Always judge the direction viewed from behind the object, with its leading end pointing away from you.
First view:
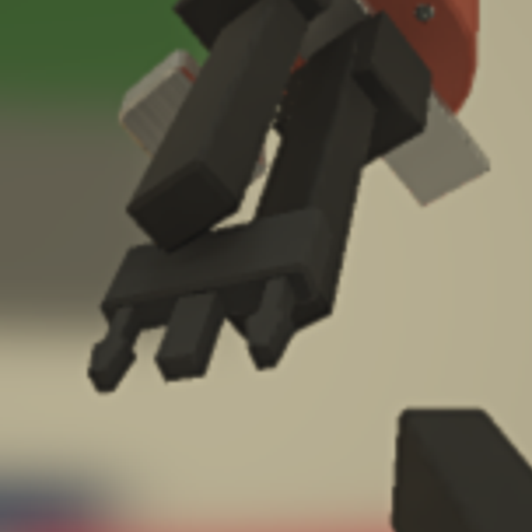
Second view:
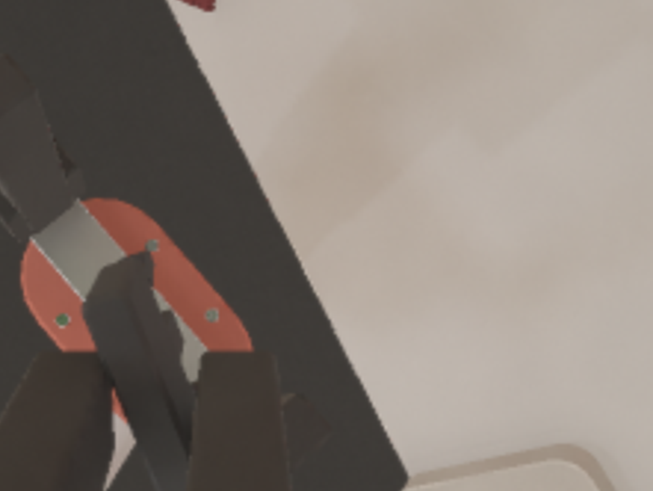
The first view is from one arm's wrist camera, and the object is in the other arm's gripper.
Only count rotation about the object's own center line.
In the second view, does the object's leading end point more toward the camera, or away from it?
away
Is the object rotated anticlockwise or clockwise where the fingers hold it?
anticlockwise
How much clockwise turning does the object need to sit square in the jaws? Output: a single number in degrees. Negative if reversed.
19
